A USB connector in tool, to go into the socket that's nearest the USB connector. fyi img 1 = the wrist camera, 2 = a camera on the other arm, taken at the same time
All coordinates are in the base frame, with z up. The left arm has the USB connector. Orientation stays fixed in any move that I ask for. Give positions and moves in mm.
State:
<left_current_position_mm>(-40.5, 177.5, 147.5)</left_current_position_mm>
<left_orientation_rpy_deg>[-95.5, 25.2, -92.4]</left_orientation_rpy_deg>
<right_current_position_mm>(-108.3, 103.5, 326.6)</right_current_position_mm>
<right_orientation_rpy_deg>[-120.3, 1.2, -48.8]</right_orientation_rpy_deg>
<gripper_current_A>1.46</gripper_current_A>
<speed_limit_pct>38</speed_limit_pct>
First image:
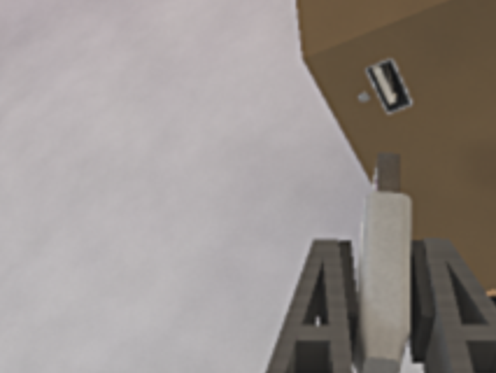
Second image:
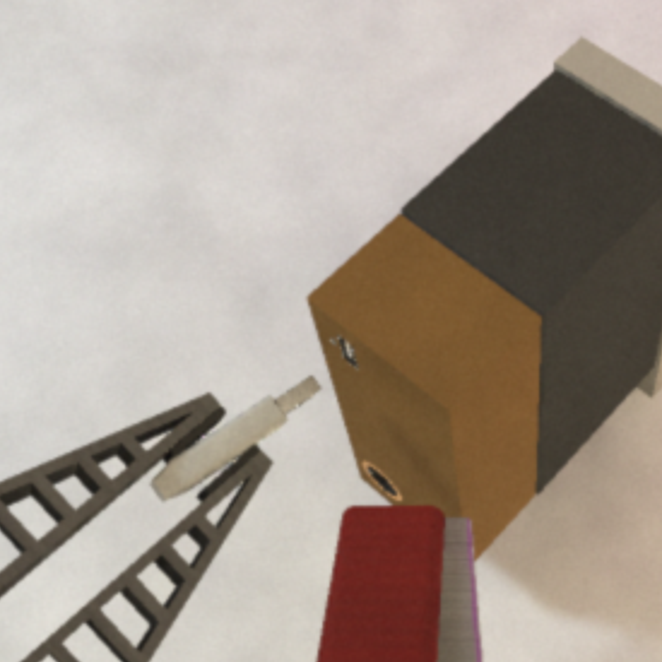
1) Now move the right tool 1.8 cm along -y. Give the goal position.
(-108.3, 85.5, 326.6)
